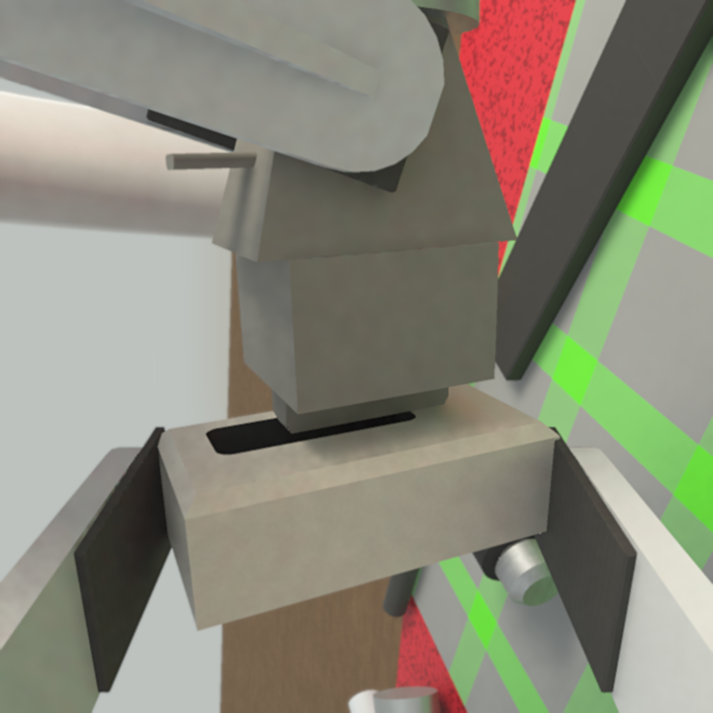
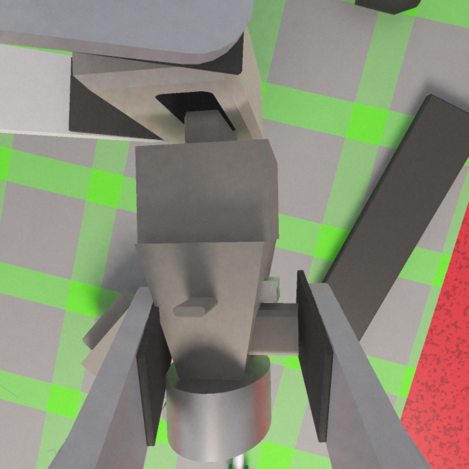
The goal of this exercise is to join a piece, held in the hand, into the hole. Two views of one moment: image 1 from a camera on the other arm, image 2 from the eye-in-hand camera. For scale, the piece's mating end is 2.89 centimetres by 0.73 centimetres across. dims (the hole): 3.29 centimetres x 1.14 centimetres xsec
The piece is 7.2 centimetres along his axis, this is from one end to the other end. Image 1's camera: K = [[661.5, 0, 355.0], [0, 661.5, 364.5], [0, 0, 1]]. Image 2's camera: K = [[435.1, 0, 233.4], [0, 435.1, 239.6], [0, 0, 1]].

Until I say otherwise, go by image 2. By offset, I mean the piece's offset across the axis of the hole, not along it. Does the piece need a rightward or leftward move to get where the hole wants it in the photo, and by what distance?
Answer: Leftward, 3.1 mm

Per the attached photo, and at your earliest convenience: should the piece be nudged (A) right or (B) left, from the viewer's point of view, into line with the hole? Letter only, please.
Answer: B

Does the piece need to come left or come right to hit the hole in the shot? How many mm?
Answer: Left, 3.1 mm

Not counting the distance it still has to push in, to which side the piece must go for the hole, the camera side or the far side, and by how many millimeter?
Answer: To the camera side, 8.8 mm.

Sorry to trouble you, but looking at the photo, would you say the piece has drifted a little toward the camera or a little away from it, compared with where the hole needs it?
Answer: away
